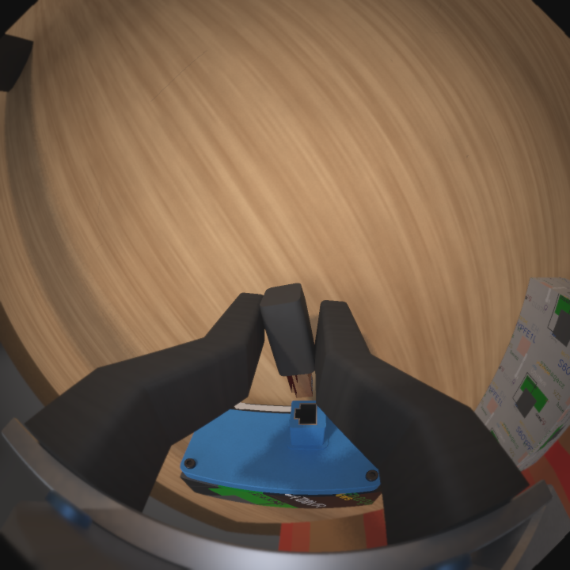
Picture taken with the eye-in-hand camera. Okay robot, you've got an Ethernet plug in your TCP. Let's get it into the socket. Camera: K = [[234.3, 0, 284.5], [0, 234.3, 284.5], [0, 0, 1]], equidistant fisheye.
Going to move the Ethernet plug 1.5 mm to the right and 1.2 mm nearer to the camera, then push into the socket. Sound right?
Not yet. Swing the Ethernet plug's tail end 9.6° to the right, pivoting on its leading end. Then make that move, and push it straight in.
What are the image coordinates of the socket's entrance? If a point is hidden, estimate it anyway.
(308, 413)
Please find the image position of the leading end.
(304, 387)
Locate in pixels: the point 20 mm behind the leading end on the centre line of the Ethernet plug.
(295, 351)
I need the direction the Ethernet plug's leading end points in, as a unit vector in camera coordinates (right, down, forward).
[0.22, 0.92, 0.33]
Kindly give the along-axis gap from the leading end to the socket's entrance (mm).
16.9
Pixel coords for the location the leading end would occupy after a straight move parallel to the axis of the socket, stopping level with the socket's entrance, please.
(304, 411)
